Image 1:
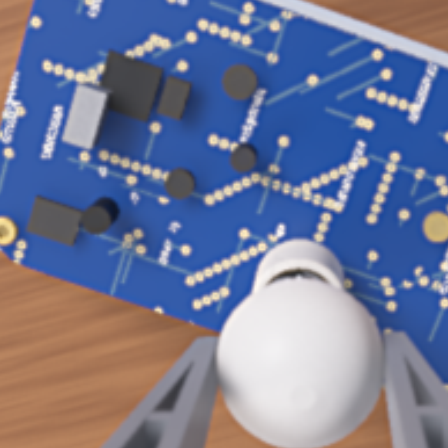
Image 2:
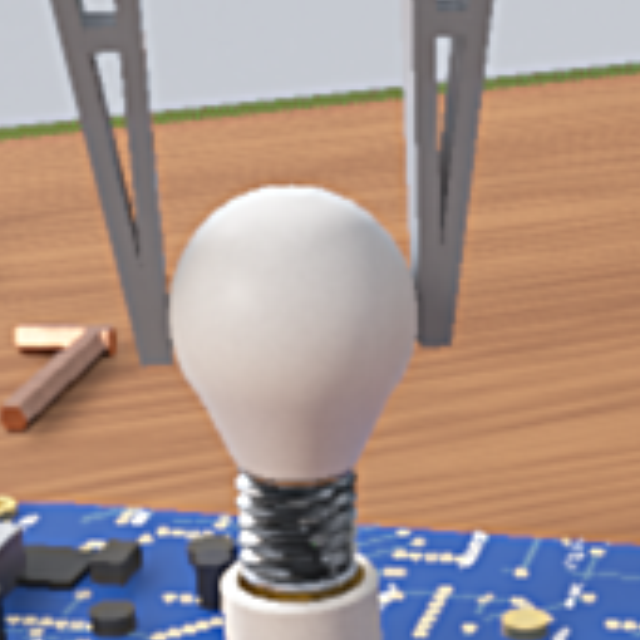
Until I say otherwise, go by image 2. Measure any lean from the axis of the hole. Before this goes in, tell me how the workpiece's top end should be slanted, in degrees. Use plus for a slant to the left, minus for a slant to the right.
+2°
